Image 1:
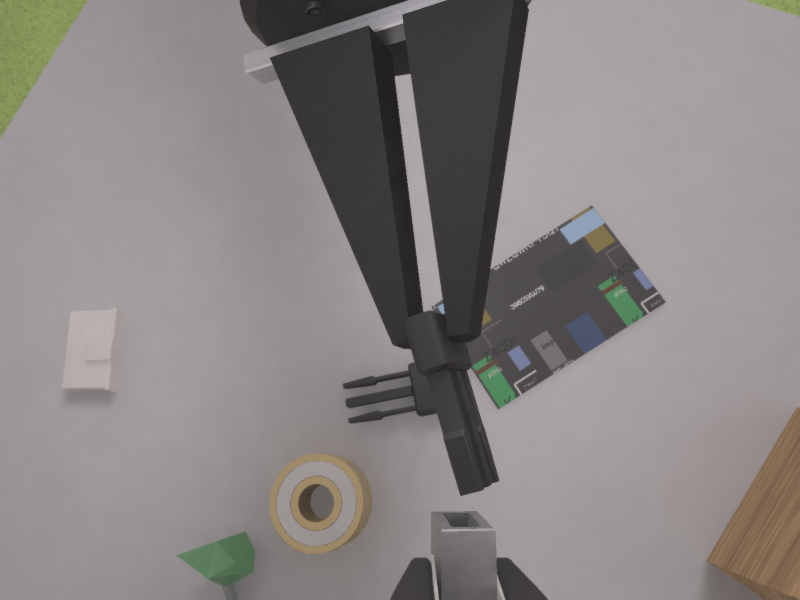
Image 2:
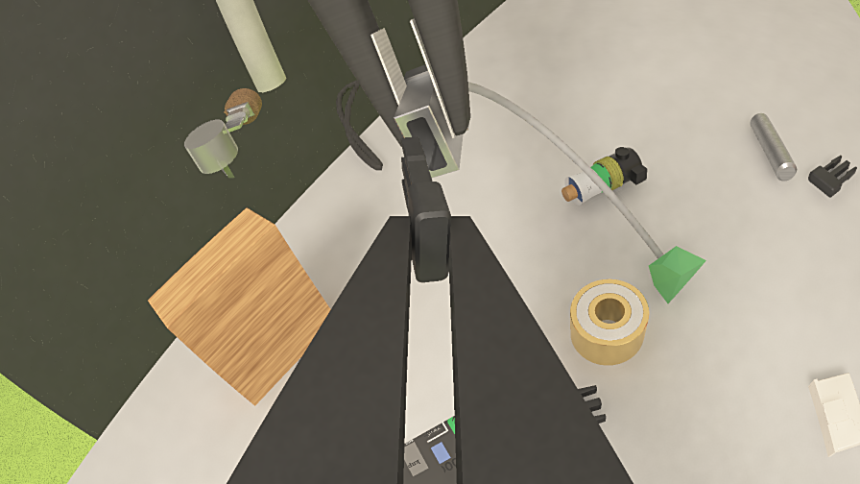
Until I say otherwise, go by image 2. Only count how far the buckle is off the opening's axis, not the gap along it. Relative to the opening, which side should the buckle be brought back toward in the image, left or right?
Right
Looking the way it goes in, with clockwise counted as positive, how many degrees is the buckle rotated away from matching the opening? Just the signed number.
+24
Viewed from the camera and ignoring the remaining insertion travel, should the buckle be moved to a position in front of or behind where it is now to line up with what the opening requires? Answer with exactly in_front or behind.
in_front
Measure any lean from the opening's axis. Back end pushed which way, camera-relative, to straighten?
Away from the camera.
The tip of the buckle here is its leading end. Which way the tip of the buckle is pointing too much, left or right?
It points too much to the left.
